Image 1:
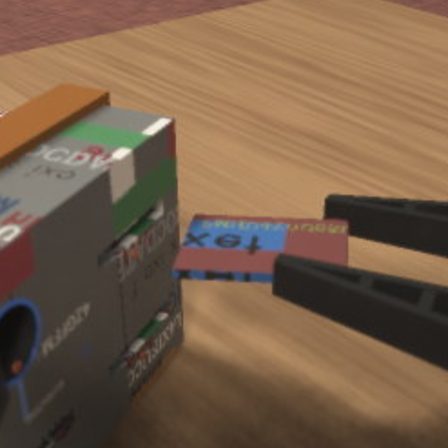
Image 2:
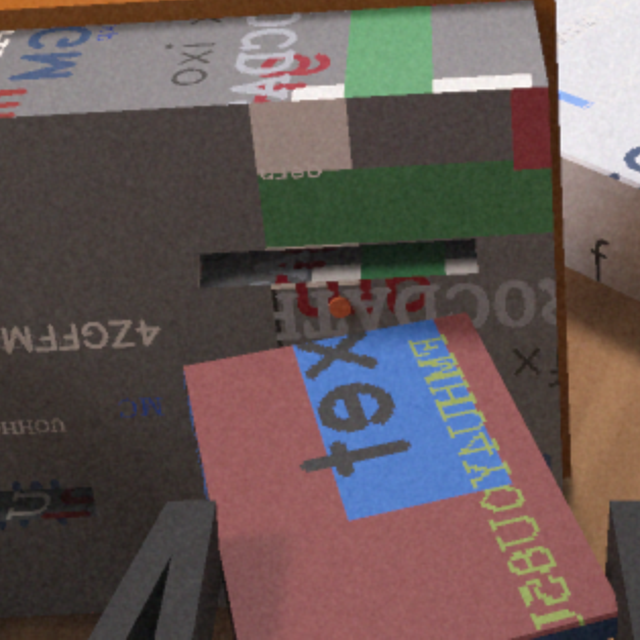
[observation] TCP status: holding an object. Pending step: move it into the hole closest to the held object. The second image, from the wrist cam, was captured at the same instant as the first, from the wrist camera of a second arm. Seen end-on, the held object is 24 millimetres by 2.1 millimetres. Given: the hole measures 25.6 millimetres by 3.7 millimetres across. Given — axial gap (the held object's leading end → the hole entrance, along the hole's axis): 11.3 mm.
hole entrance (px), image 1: [132, 233]
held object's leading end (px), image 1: [183, 244]
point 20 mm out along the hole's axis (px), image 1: [224, 254]
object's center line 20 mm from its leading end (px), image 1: [285, 248]
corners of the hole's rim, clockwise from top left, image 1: [97, 256], [162, 197], [163, 213], [99, 273]
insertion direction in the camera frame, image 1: [-0.94, -0.21, 0.26]
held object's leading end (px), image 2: [328, 347]
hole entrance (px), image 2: [336, 263]
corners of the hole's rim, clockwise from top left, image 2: [193, 254], [475, 238], [477, 273], [198, 288]
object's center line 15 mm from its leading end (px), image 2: [374, 476]
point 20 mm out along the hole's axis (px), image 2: [322, 427]
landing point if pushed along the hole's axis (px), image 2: [335, 262]
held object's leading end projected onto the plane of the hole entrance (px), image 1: [132, 232]

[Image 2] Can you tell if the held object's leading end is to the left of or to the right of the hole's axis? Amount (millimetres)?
0.0 mm

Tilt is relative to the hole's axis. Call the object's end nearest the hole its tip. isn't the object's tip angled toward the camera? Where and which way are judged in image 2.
no

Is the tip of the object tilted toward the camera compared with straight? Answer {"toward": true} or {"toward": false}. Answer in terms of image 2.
{"toward": false}

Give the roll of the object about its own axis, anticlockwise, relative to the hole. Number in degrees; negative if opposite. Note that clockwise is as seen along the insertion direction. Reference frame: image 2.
-4
